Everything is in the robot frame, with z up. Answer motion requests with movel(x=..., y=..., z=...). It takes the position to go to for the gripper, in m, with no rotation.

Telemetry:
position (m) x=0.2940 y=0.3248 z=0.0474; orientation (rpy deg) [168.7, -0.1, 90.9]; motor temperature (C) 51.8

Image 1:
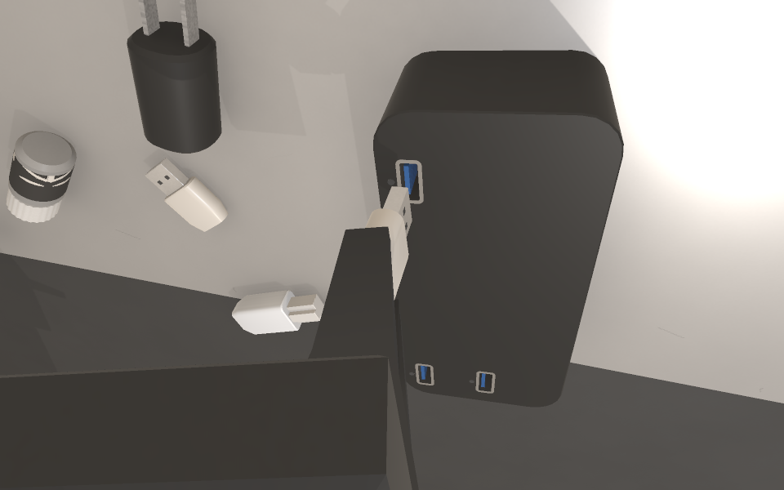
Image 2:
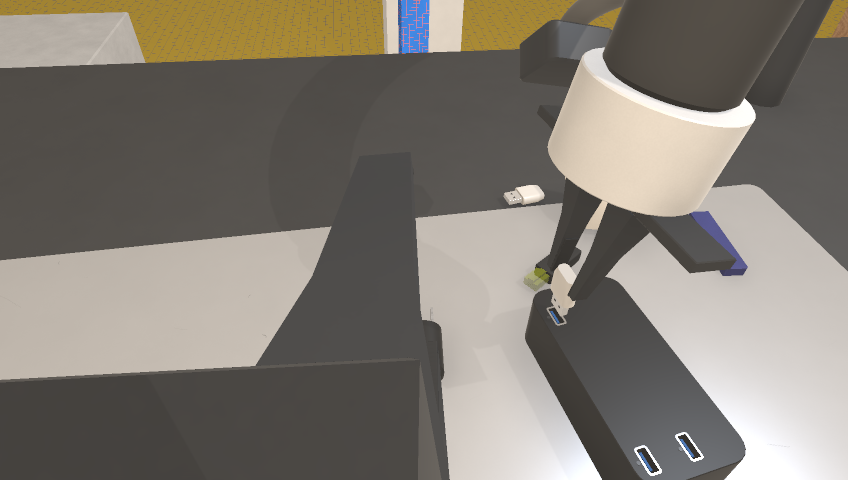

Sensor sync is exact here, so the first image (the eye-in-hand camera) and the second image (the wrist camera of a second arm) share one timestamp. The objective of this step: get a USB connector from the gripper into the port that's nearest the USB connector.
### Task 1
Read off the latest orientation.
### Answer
[168.7, -0.1, 90.9]

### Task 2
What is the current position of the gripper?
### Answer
x=0.2940 y=0.3248 z=0.0474
